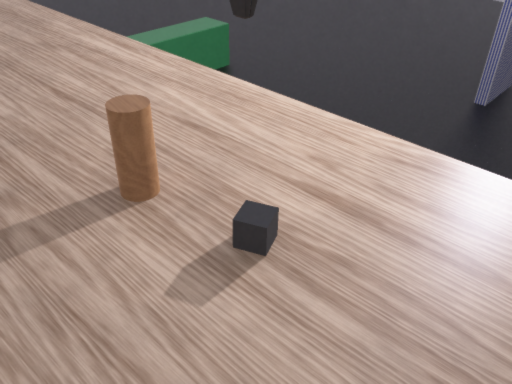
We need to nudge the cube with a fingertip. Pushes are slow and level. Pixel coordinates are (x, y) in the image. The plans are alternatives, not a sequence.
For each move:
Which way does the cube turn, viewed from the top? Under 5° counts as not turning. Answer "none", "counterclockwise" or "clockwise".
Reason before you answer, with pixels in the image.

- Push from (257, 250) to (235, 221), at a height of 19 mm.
Center of mass: (255, 227)
Looking along the push, its line passes 15 mm left of the center of mass.
Pushing on the left turns it clockwise.
Answer: clockwise

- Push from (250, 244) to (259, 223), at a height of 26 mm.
Center of mass: (255, 227)
Looking along the push, its line passes 5 mm right of the center of mass.
Pushing on the right turns it counterclockwise.
Answer: counterclockwise

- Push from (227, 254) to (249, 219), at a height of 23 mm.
Center of mass: (255, 227)
Looking along the push, its line passes 7 mm left of the center of mass.
Pushing on the left turns it clockwise.
Answer: clockwise

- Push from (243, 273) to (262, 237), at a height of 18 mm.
Center of mass: (255, 227)
Looking along the push, its line passes 11 mm right of the center of mass.
Pushing on the right turns it counterclockwise.
Answer: counterclockwise

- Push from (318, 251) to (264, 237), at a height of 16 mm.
Center of mass: (255, 227)
Looking along the push, its line passes 10 mm left of the center of mass.
Pushing on the left turns it clockwise.
Answer: clockwise

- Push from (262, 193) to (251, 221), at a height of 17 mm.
Center of mass: (255, 227)
Looking along the push, its line passes 6 mm right of the center of mass.
Pushing on the right turns it counterclockwise.
Answer: counterclockwise
